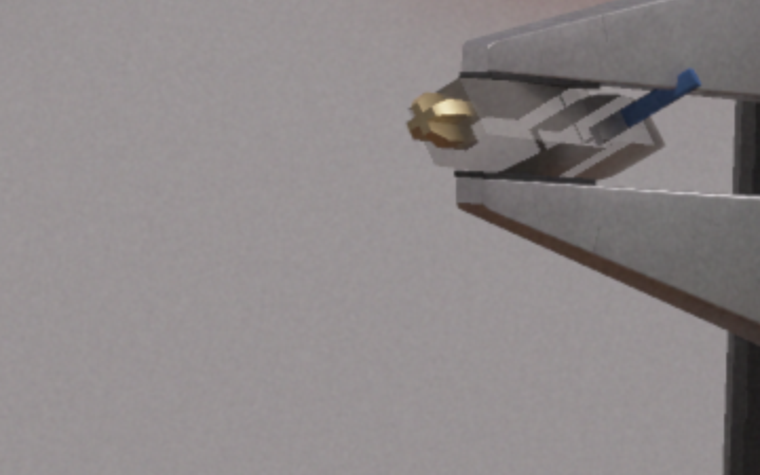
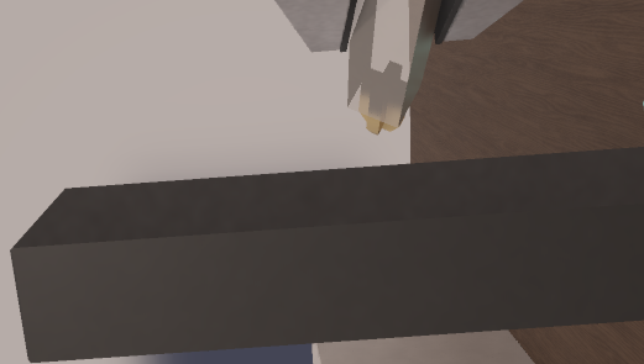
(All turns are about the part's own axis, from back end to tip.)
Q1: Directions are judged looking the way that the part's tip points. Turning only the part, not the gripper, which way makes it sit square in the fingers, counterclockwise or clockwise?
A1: counterclockwise
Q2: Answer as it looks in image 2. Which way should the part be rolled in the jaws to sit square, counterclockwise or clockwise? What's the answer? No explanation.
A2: counterclockwise
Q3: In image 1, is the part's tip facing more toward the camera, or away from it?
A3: toward
